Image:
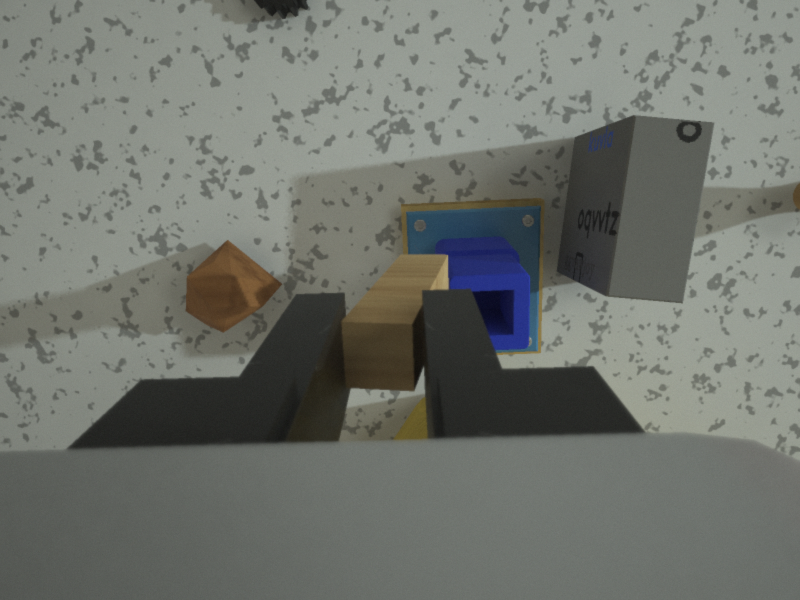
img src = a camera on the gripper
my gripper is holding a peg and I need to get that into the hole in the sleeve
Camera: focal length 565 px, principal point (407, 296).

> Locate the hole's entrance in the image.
(489, 313)
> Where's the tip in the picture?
(424, 277)
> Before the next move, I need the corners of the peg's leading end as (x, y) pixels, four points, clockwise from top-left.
(400, 254), (447, 254), (448, 300), (402, 299)
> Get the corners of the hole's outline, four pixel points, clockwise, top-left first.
(465, 292), (513, 290), (513, 334), (466, 336)
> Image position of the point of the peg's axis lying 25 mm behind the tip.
(411, 300)
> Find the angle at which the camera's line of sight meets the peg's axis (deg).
17°
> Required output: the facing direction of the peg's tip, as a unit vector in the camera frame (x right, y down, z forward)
[0.18, -0.28, 0.94]
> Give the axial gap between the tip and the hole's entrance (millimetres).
4 mm
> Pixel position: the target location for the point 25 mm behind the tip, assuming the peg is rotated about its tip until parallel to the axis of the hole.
(427, 300)
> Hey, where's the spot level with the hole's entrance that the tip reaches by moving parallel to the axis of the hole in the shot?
(424, 274)
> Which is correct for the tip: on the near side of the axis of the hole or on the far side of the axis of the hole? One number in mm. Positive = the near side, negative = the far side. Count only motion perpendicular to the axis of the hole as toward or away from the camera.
19
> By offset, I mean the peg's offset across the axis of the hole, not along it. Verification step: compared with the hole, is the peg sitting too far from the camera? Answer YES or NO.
NO
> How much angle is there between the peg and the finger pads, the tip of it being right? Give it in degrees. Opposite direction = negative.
10
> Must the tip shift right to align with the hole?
Yes
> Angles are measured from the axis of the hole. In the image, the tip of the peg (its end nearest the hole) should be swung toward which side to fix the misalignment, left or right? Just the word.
left
